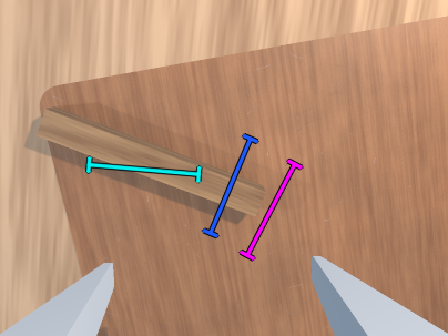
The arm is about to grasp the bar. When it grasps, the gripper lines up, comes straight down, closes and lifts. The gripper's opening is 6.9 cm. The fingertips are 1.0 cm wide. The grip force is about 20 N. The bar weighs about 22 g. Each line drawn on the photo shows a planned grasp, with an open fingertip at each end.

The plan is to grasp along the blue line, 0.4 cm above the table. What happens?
It's held firmly, and lifts cleanly.
